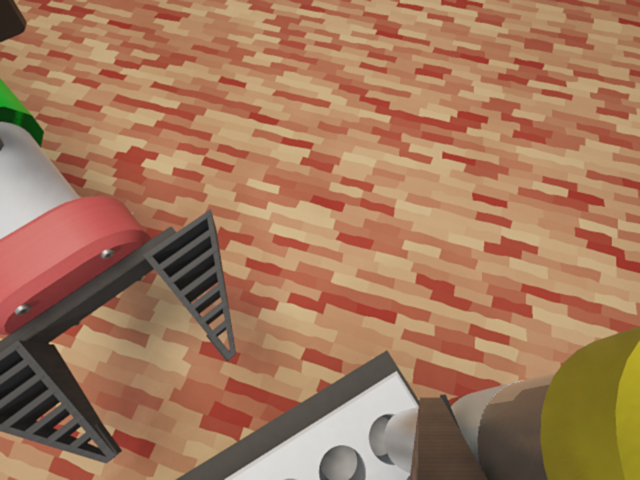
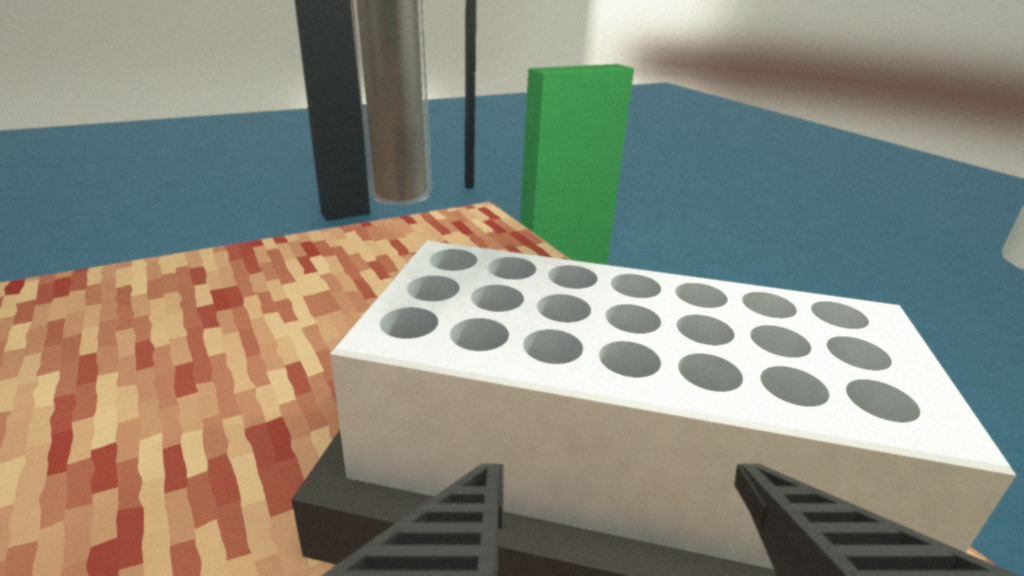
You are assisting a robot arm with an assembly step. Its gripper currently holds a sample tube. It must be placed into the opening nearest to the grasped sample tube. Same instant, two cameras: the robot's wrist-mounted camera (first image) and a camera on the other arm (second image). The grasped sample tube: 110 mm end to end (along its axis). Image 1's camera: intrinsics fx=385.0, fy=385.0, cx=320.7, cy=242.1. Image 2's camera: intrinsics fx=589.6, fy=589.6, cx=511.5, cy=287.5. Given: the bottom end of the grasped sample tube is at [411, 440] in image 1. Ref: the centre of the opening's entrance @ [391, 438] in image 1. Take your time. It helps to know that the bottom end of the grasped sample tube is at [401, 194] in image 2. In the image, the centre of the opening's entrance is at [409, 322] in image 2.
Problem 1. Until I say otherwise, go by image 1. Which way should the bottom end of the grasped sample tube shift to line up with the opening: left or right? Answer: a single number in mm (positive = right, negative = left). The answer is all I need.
+1
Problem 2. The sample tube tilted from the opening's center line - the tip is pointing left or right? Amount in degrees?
0 deg
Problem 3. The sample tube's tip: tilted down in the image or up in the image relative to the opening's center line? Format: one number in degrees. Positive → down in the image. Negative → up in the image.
+1
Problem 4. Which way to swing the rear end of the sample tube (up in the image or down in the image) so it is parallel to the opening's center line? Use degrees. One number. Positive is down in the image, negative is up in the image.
+1
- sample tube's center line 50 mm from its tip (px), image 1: [464, 445]
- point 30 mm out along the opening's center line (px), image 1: [405, 442]
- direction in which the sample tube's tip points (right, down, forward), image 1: [0.00, 0.44, 0.90]
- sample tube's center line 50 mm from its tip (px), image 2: [387, 5]
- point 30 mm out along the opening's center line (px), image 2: [405, 240]
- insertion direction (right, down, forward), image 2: [-0.04, 0.87, 0.49]
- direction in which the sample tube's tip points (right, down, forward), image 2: [-0.02, 0.87, 0.50]
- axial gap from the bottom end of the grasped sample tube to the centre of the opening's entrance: 45 mm
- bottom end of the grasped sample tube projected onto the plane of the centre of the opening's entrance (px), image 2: [408, 324]
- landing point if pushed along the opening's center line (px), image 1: [389, 435]
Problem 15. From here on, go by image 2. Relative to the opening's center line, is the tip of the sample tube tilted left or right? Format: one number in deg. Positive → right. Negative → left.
+1
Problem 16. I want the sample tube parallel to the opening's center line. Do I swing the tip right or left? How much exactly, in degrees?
left, 1 deg
